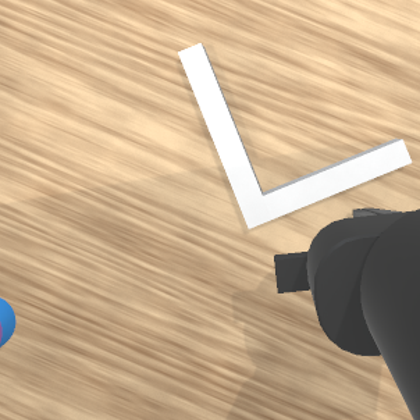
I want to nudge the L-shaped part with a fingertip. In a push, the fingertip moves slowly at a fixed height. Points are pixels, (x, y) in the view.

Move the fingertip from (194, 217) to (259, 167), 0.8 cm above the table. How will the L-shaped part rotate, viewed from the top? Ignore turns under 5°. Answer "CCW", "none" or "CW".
none

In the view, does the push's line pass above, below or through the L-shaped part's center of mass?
Through it

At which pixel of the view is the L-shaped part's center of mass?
(274, 154)
